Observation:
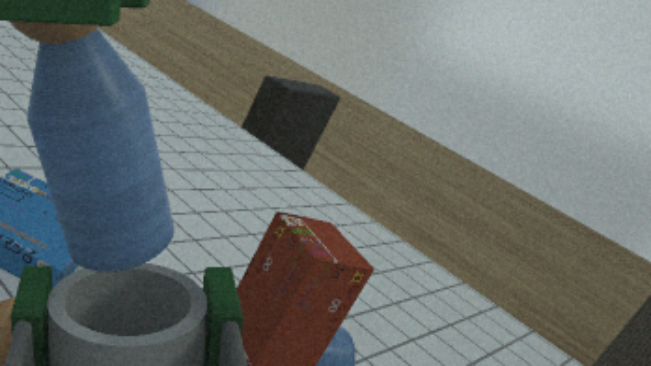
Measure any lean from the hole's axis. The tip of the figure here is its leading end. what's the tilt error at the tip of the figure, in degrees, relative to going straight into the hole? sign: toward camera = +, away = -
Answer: -9°
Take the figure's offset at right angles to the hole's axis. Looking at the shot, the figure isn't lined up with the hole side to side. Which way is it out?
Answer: Left
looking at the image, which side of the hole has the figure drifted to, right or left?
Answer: left
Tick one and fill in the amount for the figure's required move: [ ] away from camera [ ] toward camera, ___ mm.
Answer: Toward camera, 8.5 mm
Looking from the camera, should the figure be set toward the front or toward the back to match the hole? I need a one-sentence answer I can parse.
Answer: It should be set toward the front.
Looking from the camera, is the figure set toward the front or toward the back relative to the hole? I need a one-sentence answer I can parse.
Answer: It is set toward the back.
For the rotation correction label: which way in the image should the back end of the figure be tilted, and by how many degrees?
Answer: Right, 13°
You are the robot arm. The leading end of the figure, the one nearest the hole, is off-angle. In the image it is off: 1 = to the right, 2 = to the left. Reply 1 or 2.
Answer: 1
